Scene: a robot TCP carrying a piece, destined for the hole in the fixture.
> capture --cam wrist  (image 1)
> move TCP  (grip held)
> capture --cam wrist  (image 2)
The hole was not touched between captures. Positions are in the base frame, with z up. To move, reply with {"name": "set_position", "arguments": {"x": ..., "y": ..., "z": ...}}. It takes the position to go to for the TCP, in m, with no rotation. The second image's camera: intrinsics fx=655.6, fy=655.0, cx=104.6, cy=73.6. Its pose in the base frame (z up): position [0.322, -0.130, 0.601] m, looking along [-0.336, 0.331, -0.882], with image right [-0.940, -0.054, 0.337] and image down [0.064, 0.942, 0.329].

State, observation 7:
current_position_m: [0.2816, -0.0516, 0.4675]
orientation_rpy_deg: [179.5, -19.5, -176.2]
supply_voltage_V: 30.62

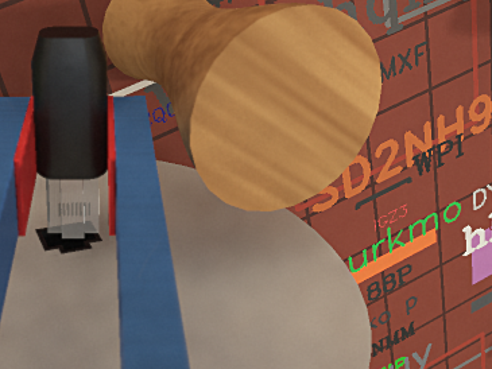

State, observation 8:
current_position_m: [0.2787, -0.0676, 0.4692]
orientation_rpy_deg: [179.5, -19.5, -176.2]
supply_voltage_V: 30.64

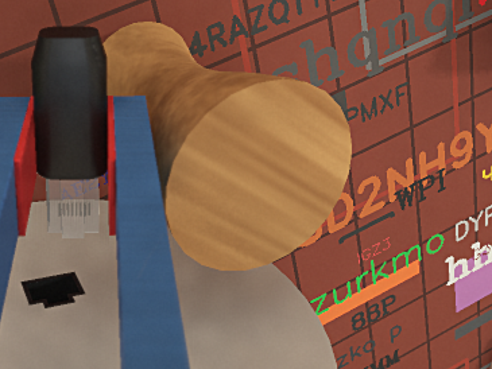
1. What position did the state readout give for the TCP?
[0.2787, -0.0676, 0.4692]
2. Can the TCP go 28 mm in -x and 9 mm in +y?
{"name": "set_position", "arguments": {"x": 0.2507, "y": -0.0586, "z": 0.4692}}
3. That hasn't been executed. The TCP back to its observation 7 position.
{"name": "set_position", "arguments": {"x": 0.2816, "y": -0.0516, "z": 0.4675}}
